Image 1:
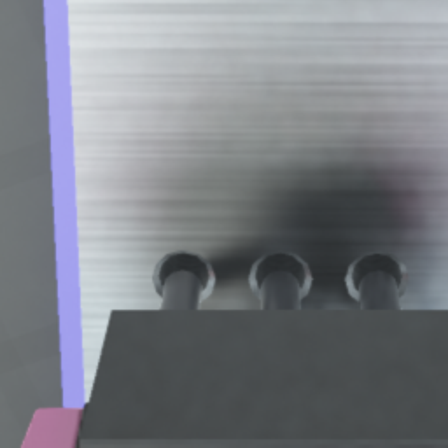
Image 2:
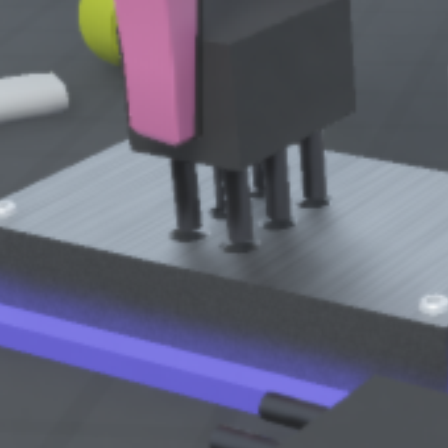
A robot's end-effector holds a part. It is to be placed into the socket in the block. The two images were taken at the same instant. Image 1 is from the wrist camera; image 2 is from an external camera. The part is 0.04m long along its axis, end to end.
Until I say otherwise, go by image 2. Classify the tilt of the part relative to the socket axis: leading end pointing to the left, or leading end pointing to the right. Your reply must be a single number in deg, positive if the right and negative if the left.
0

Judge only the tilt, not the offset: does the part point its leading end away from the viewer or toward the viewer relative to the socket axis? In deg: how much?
0°
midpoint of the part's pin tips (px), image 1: [280, 331]
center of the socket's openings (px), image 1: [280, 322]
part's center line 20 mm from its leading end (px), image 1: [280, 429]
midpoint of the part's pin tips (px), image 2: [253, 210]
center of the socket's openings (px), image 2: [252, 217]
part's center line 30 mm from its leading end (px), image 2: [240, 59]
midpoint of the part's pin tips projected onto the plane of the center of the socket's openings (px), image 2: [254, 217]
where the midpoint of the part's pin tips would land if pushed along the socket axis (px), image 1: [280, 325]
